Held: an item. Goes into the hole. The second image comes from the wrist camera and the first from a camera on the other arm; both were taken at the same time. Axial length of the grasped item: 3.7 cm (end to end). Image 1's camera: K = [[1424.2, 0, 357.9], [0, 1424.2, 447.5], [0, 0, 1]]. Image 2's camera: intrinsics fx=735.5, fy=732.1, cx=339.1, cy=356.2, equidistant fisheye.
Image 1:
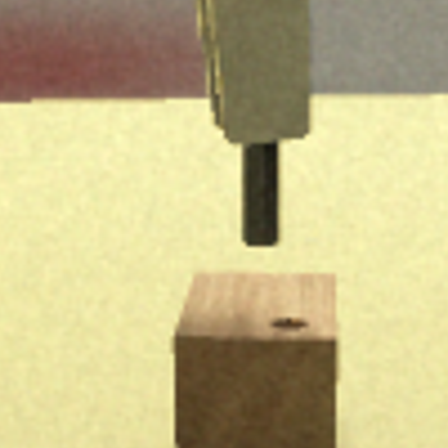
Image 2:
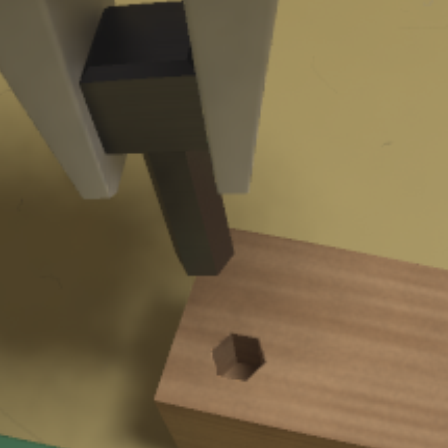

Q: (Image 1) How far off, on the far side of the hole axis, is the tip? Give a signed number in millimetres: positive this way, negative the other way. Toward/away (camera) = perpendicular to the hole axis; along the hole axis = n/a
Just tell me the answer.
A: -4.3
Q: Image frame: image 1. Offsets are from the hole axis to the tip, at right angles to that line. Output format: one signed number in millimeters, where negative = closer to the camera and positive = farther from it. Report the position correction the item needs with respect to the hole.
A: 4.3
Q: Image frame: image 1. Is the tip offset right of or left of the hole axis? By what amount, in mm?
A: Left, 5.6 mm
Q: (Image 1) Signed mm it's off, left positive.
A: 5.6 mm
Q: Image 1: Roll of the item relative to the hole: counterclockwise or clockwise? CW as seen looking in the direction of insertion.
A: Counterclockwise
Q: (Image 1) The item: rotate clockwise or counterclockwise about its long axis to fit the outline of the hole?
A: Clockwise
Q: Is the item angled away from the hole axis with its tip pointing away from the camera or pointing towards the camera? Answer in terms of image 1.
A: Away
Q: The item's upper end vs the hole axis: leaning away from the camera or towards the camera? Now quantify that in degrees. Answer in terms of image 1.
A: Towards, 2 deg
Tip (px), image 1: (260, 242)
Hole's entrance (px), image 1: (289, 323)
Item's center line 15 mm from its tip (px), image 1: (261, 162)
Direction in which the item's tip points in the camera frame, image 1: [-0.04, 0.92, 0.40]
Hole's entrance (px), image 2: (238, 356)
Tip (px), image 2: (205, 254)
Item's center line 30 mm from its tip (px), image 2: (159, 85)
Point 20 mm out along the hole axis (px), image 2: (224, 284)
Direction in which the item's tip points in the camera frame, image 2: [0.00, 0.43, 0.90]
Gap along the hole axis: 17.2 mm
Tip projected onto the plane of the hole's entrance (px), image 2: (218, 317)
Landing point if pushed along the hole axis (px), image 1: (260, 329)
